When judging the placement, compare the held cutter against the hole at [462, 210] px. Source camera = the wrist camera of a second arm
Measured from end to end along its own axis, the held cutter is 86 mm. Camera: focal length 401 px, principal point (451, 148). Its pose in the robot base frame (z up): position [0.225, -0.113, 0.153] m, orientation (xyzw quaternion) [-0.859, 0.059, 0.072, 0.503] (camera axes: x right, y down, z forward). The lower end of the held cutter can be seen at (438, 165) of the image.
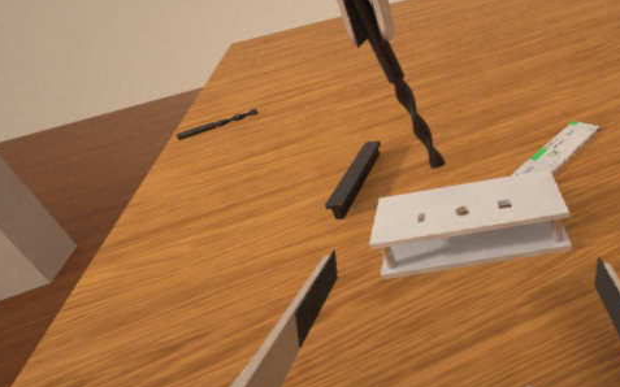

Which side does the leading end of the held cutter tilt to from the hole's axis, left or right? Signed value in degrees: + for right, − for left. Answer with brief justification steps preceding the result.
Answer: Leading end at (438, 165)
50 mm back along its center line: (394, 74)
If it were straight, that would be at (415, 69)
The difference has a component of 21.8 px left
At about 2.31 px/mm, that's 21.8 / 2.31 = 9.4 mm
Its back end leans asin(9.4 / 50) = 11° that way, so its leading end points right
Answer: 11

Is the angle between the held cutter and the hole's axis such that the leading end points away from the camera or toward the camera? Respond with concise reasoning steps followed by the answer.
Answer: If it were straight, the held cutter would be seen about 59° from end-on
It's seen about 62° from end-on
Its back end leans 62 - 59 = 3° away from the camera, so its leading end points toward the camera
Answer: toward

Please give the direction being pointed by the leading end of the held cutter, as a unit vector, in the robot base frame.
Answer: [0.19, -0.01, -0.98]

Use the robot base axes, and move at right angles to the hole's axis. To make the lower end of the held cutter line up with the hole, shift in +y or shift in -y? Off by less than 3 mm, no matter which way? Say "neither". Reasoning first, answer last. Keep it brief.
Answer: Move right ≈ 6.9 mm, along [1.00, 0.10, 0.00]
Move away from the camera ≈ -4.5 mm, along [-0.10, 1.00, 0.00]
y: 6.9 × 0.1 + -4.5 × 1.0 = -3.8 mm
Answer: -y

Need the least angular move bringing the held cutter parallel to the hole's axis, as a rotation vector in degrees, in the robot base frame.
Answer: [1, 11, 0]

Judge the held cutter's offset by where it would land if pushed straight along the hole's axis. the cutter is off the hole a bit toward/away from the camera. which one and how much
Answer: away, 4.5 mm

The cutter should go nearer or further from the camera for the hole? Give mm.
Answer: Nearer, 4.5 mm.

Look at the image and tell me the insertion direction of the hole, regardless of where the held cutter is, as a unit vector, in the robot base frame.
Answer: [0.00, 0.00, -1.00]
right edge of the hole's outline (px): (470, 209)
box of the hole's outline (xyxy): [455, 206, 470, 215]
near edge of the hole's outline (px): (464, 215)
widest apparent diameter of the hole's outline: 15 px
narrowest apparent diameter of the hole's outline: 10 px
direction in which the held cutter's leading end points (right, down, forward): [0.37, 0.81, 0.45]

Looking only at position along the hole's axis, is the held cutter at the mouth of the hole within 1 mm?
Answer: no
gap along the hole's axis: 26.8 mm
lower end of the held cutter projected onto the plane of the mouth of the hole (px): (448, 208)
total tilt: 11°
